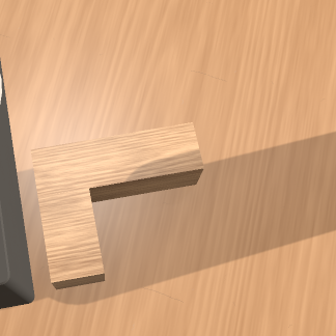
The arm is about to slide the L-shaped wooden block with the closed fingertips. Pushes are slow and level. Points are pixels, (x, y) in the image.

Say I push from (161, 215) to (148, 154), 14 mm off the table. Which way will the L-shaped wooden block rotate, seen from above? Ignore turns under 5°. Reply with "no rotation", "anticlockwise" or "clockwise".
anticlockwise
